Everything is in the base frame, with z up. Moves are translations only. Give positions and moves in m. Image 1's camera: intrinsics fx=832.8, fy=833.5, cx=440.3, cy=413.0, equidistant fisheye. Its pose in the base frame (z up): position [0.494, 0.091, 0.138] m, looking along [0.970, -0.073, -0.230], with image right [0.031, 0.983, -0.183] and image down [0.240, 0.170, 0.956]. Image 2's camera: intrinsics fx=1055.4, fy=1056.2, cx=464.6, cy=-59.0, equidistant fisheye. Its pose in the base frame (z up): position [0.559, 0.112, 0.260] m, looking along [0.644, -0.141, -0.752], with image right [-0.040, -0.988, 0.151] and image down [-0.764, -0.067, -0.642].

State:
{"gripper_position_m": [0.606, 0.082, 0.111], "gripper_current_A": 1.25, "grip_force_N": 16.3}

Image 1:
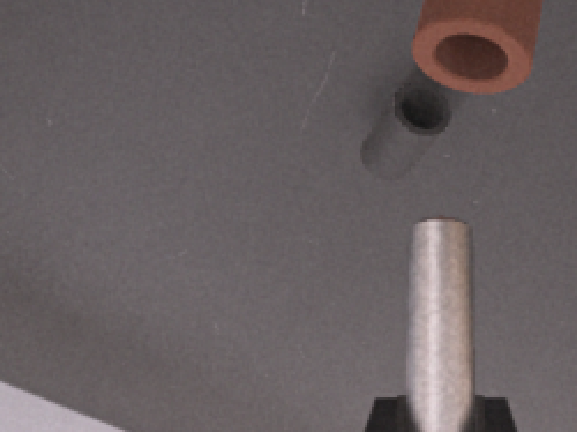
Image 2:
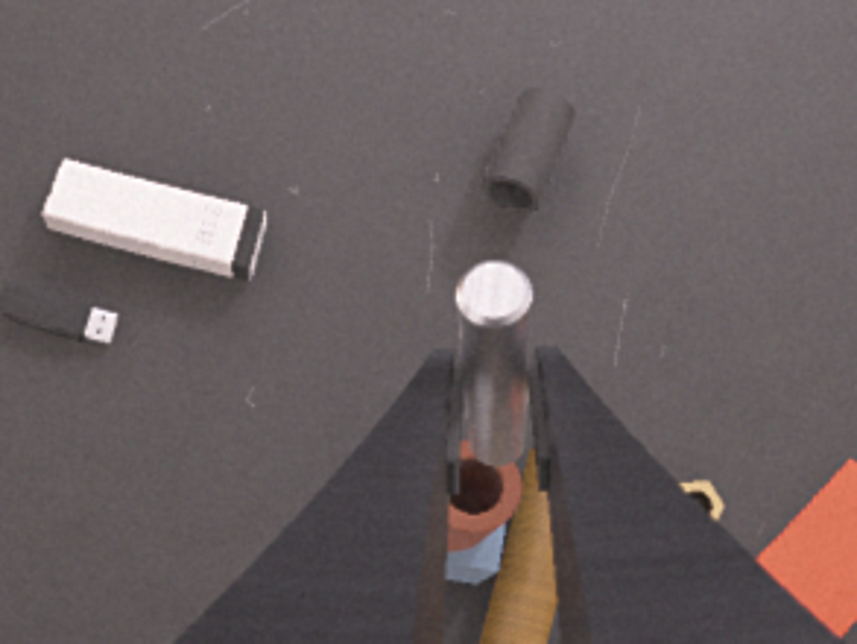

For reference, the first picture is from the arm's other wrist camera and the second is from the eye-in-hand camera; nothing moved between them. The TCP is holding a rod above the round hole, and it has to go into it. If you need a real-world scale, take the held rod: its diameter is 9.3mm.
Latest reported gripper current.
1.25 A
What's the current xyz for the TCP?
[0.606, 0.082, 0.111]
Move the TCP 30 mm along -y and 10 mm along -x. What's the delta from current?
[-0.010, -0.030, 0.000]
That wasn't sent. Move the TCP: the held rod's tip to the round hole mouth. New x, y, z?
[0.604, 0.081, 0.083]
